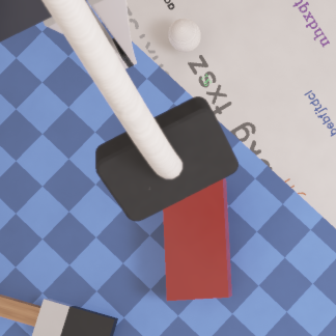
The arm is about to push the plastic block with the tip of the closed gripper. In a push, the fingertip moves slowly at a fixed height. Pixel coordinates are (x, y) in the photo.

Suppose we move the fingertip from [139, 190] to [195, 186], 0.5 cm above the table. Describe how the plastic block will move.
It slides, and turns clockwise by about 25° (seen from above).
